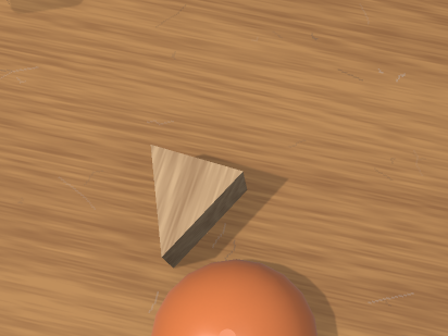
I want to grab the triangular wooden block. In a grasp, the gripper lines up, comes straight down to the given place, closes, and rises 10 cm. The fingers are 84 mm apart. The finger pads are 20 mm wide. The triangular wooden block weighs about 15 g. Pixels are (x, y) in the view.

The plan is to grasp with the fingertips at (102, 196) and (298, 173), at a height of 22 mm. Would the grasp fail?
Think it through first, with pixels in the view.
Way in: clear.
The fingers overlap it by 5 mm from their tips.
Width at the pads: 37 mm
Once gripped, the pads press on it head-on.
Weight: about 15 g
Center of mass: (190, 199), 5 mm horizontally from the middle of where it's gripped
The pads can hold that.
Answer: No.
